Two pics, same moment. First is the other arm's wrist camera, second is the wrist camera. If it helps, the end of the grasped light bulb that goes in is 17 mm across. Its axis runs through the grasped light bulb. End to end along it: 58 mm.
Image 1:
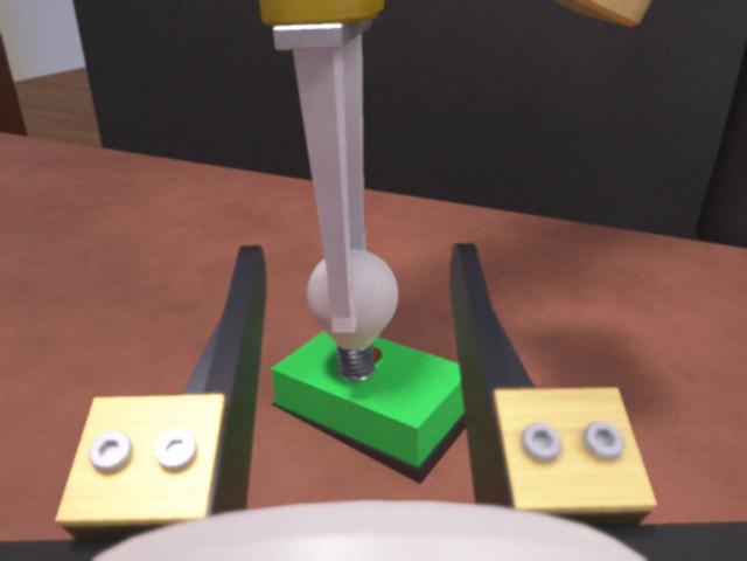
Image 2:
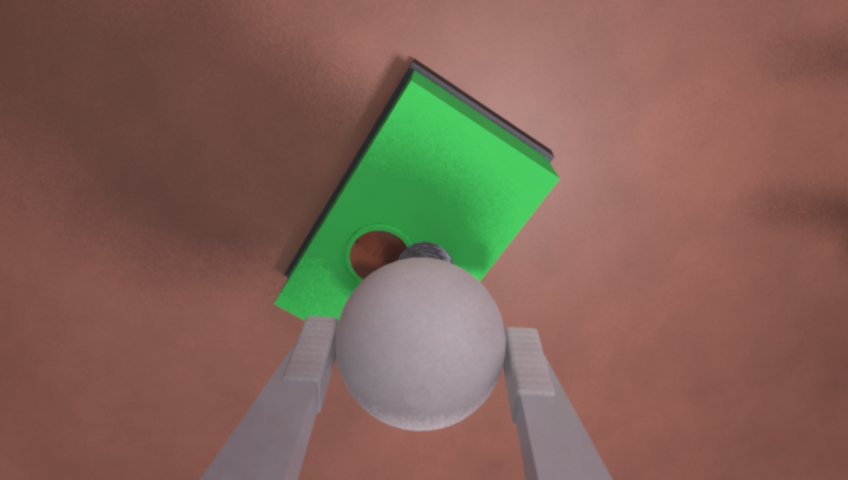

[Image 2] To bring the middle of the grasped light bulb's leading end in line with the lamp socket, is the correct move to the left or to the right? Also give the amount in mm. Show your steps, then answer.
Leading end at [424, 266], lamp socket at [379, 258]
Gap along the axis ≈ 0.2 mm
Pushed straight in, it lands at [425, 266]
Its miss has a component of 45.8 px to the right
Scale that way ≈ 3.42 px/mm
Offset = 45.8 / 3.42 = 13.4 mm
=> left, 13.4 mm
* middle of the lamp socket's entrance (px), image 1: [363, 355]
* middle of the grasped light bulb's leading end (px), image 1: [356, 371]
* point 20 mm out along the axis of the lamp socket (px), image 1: [361, 318]
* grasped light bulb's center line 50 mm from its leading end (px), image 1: [351, 271]
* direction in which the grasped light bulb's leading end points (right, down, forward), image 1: [0.03, 0.89, 0.45]
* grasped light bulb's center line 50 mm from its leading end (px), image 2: [419, 370]
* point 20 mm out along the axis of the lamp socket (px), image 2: [372, 291]
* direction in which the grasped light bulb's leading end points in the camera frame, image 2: [0.03, -0.40, 0.92]
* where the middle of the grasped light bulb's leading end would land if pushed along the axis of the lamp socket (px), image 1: [356, 371]
